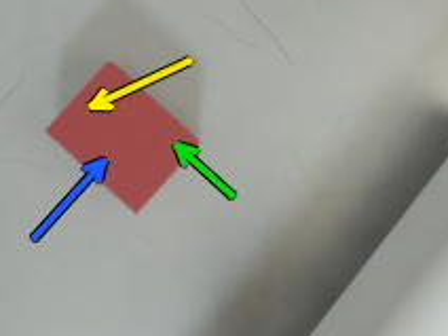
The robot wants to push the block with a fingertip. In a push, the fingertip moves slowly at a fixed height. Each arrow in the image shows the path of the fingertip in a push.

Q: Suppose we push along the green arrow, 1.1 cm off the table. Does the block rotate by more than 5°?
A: Yes
